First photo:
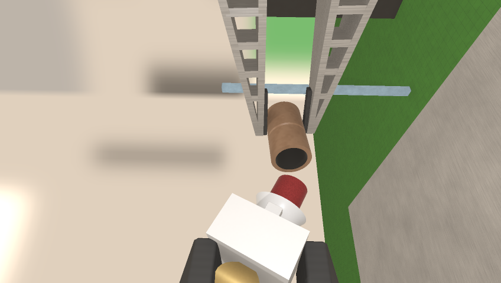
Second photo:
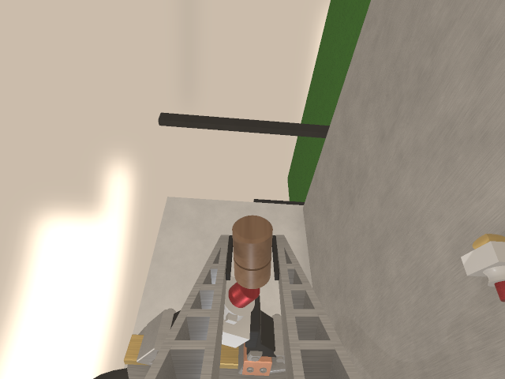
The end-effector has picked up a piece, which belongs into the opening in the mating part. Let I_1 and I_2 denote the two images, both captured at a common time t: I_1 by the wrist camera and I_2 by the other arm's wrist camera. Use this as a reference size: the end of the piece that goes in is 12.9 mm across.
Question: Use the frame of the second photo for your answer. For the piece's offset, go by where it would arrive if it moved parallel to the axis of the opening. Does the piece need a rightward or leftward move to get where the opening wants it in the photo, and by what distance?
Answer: Rightward, 1 mm

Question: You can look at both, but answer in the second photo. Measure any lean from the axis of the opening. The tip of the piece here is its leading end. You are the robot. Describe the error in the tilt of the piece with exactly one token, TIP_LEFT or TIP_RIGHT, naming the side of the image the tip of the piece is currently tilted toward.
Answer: TIP_RIGHT

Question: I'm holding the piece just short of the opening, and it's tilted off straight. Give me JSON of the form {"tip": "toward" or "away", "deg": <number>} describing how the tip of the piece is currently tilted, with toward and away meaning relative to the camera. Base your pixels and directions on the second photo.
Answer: {"tip": "toward", "deg": 9}

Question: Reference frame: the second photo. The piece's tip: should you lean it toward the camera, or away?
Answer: away

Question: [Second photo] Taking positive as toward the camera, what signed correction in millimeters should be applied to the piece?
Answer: +2 mm

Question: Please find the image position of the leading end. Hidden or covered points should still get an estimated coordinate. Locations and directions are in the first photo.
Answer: (293, 184)

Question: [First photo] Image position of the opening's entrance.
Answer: (291, 159)

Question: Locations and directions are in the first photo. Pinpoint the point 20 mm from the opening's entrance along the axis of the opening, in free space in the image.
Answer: (299, 197)

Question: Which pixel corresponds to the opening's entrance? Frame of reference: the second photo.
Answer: (252, 273)

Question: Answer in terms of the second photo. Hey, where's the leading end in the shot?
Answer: (250, 287)

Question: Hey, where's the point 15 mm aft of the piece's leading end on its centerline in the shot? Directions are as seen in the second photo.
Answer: (235, 298)

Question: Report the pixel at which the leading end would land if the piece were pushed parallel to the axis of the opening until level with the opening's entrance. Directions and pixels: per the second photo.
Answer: (250, 271)

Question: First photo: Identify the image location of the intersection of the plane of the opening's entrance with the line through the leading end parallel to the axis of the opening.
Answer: (288, 161)
